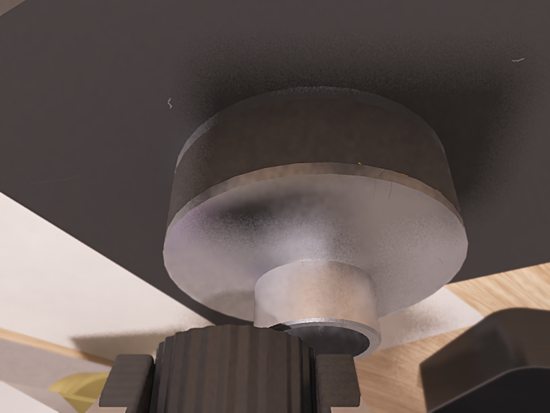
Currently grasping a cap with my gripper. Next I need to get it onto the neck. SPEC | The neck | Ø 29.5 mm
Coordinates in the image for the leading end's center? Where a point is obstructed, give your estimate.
(236, 355)
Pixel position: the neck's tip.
(317, 346)
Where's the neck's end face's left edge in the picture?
(256, 346)
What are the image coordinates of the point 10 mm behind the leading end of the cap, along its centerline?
(234, 401)
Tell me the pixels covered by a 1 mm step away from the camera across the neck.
1.6
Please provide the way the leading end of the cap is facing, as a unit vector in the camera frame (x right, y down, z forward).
[0.00, -0.81, 0.58]
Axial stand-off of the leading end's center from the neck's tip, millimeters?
2.7 mm
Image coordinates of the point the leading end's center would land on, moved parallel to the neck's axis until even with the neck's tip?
(237, 343)
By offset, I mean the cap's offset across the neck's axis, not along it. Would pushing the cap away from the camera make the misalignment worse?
No
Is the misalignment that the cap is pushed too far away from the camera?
No
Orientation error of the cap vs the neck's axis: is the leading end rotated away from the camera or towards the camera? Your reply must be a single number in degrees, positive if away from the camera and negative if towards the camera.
0
